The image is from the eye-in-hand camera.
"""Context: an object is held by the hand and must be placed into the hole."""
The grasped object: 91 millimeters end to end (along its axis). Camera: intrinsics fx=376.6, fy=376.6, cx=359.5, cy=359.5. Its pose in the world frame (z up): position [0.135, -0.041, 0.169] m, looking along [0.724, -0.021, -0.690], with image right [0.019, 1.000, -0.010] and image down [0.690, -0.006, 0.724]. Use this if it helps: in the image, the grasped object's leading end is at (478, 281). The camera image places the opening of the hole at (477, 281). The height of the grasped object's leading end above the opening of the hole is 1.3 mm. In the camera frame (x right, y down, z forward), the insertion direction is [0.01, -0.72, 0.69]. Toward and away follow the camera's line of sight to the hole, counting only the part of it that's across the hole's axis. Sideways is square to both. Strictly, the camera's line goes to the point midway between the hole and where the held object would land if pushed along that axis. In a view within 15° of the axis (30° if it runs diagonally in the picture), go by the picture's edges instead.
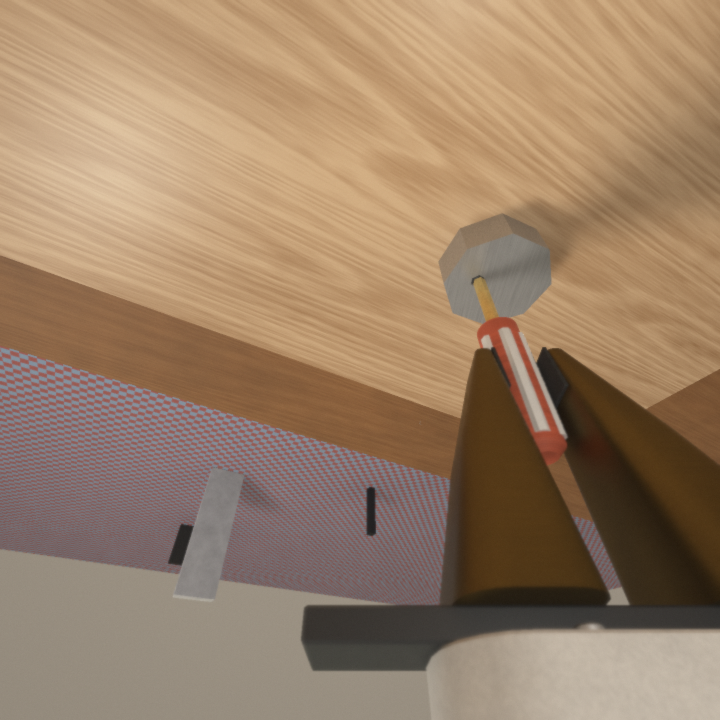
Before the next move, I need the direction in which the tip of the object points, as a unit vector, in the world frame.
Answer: [-0.02, -0.01, -1.00]
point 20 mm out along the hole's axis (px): (487, 308)
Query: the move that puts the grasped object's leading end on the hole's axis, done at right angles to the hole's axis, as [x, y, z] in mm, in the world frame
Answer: [0.8, -0.1, 0.0]
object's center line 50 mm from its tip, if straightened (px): (506, 358)
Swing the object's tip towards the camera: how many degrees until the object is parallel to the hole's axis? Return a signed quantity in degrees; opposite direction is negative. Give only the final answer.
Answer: -1.2
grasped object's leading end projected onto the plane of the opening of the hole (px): (478, 279)
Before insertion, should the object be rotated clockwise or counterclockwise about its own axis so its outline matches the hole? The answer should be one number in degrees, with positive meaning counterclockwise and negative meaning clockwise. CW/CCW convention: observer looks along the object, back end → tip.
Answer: 0.0
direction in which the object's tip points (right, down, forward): [0.00, -0.74, 0.68]
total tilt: 1.2°
